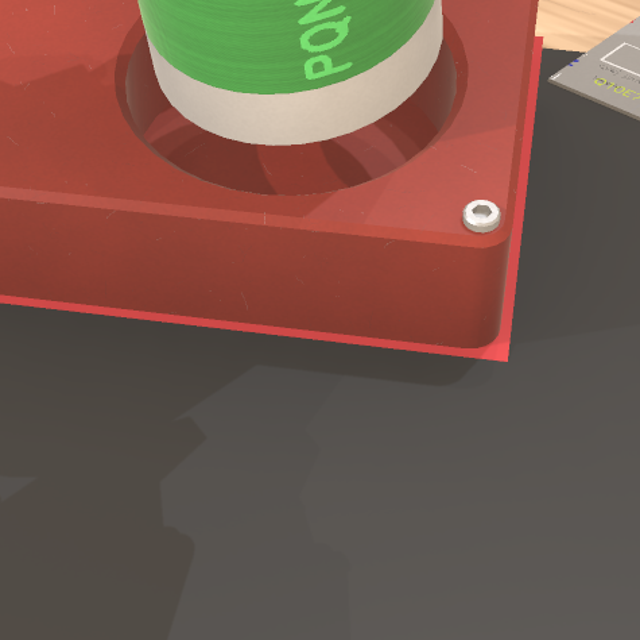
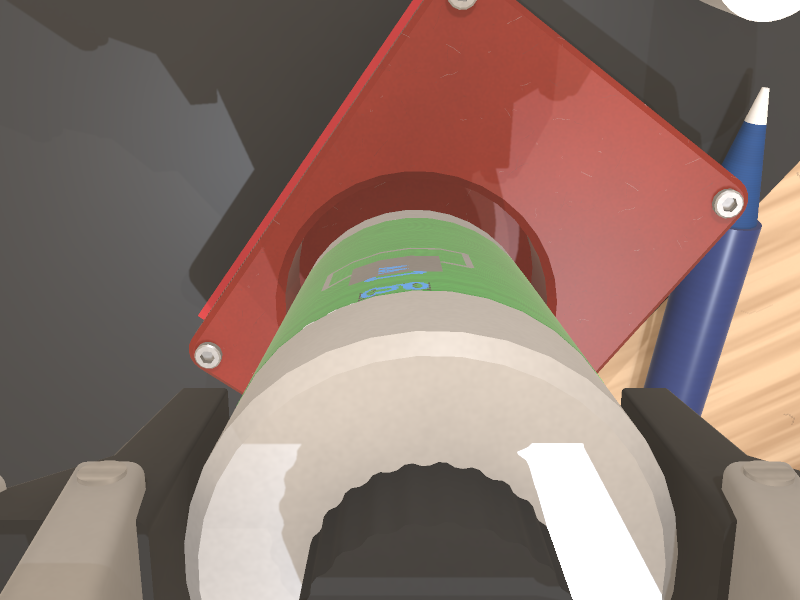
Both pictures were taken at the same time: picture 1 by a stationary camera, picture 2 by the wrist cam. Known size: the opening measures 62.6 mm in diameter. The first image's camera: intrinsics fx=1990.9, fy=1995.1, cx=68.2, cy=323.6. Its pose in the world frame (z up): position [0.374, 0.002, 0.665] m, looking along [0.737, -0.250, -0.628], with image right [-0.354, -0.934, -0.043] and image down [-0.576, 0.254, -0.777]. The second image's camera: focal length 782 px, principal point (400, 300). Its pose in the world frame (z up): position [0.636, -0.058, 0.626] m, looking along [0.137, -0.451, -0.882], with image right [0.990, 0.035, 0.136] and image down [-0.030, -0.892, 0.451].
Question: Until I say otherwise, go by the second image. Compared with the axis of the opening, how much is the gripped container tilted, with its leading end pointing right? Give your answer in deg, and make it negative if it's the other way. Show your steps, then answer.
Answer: Leading end at (414, 325)
50 mm back along its center line: (420, 405)
If it were straight, that would be at (415, 437)
The difference has a component of 4.9 px right
At about 5.87 px/mm, that's 4.9 / 5.87 = 0.8 mm
Its back end leans asin(0.8 / 50) = 1° that way, so its leading end points left
So: -1
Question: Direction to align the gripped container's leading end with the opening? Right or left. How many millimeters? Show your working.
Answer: Leading end at (414, 325), opening at (415, 310)
Gap along the axis ≈ 5.4 mm
Pushed straight in, it lands at (414, 316)
Its miss has a component of 1.3 px left
Scale that way ≈ 4.21 px/mm
Offset = 1.3 / 4.21 = 0.3 mm
So: 0.3 mm right
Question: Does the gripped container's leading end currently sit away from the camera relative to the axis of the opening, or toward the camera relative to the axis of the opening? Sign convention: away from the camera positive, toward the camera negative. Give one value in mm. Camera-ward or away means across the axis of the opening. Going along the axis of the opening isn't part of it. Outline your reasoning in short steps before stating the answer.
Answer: The second image: leading end at (414, 325), opening at (415, 310)
The first image: leading end at (297, 46), opening at (289, 69)
Let g be the gap along the axis, d the offset away from the second image's camera, and s the offset to the right in the second image
s ≈ -0.3 mm
In the second image it looks 3.4 mm out along the axis: 0.37 g + 0.93 d = 3.4
In the first image it looks 4.3 mm out along the axis: 0.74 g + 0.32 d + 0.59 s = 4.3
Solving: g = 5.4 mm, d = 1.5 mm
So: +1.5
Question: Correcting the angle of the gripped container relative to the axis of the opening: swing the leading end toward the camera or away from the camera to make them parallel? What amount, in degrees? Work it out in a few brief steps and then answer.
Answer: If it were straight, the gripped container would be seen about 23° from end-on
It's seen about 16° from end-on
Its back end leans 23 - 16 = 7° toward the camera, so its leading end points away from the camera
So: 7° toward
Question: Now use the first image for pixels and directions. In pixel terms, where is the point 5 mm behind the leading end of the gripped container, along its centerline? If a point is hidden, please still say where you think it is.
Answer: (294, 26)
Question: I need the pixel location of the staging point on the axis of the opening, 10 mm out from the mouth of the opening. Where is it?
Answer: (289, 29)
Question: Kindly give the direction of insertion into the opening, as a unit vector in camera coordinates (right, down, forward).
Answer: [0.09, 0.65, 0.76]
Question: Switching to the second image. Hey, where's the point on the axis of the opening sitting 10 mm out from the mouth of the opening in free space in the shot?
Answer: (416, 326)
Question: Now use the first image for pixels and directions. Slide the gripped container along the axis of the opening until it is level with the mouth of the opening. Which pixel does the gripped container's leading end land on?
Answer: (297, 67)
